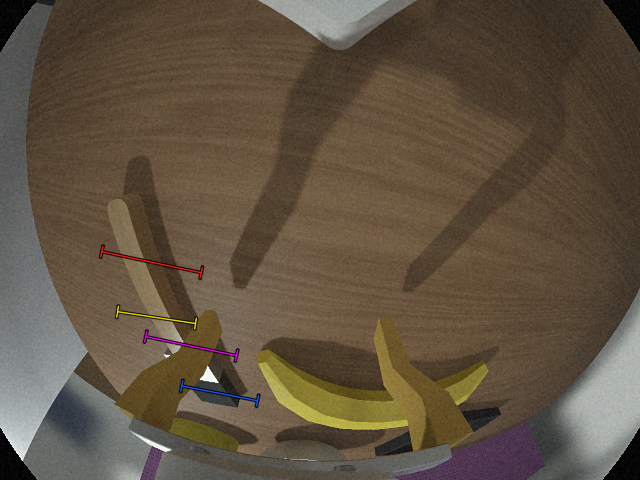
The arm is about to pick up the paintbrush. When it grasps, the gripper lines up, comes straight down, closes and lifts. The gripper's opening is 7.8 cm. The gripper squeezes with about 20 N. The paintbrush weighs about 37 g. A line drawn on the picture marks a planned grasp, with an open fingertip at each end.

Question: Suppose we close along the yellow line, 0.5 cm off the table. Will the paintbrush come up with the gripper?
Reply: Yes
